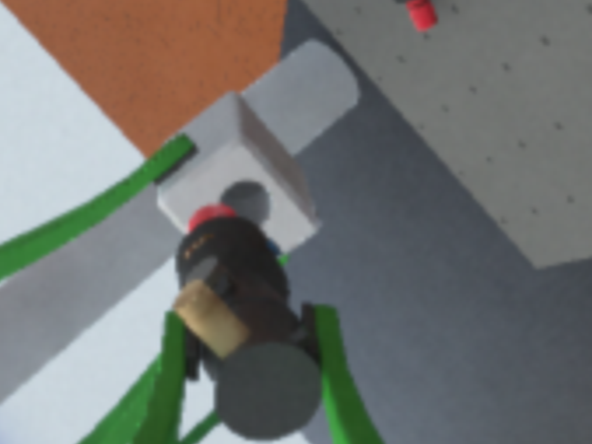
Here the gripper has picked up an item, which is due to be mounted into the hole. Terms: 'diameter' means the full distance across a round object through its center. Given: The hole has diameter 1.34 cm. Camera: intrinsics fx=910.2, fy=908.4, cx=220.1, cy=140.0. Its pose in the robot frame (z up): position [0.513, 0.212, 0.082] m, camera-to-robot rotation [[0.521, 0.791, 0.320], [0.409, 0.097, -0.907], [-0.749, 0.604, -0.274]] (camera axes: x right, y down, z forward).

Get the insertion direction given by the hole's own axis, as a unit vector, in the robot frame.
[0.00, -0.90, -0.43]

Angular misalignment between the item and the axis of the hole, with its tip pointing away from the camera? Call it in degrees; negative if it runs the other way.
3.6
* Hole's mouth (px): x=246, y=205
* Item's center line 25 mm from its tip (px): x=229, y=273
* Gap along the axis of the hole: 18.8 mm

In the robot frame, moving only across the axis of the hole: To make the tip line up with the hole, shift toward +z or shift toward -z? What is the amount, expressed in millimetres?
5.2 mm -z

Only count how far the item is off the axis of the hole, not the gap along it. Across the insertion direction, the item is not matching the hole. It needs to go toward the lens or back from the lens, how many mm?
Back from the lens, 4.4 mm.

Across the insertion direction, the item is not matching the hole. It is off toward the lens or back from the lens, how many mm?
Toward the lens, 4.4 mm.
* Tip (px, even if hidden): x=213, y=227
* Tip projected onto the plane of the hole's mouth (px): x=210, y=193

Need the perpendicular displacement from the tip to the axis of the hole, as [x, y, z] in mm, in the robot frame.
[7.4, 2.5, -5.2]
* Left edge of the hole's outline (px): x=219, y=209
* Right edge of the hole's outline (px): x=273, y=201

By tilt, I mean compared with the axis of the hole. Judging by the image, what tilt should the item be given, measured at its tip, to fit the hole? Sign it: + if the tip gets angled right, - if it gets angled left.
5.1°

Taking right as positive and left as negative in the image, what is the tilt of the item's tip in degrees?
-5.1°
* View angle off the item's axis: 22.6 deg
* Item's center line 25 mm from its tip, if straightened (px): x=218, y=282
